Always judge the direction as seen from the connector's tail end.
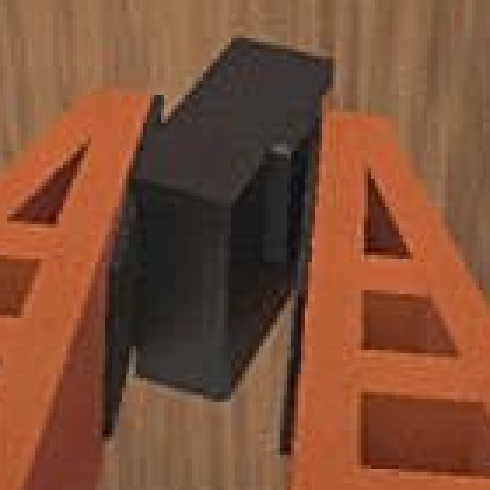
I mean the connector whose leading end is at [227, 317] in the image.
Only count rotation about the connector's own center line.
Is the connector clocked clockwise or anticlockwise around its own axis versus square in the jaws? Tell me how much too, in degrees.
Clockwise, 18°

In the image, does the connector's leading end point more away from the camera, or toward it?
Away
